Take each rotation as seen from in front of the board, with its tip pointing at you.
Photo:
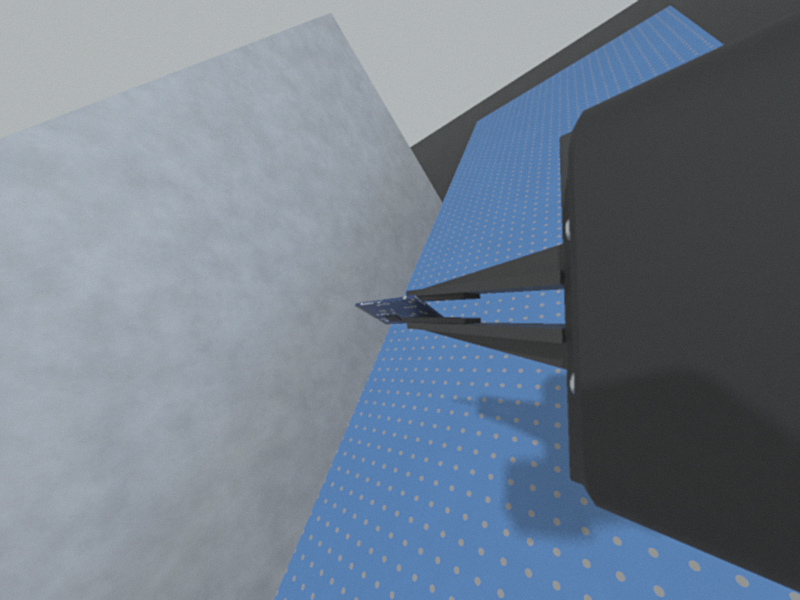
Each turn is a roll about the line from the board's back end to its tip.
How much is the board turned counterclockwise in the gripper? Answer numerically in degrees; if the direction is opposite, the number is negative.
27
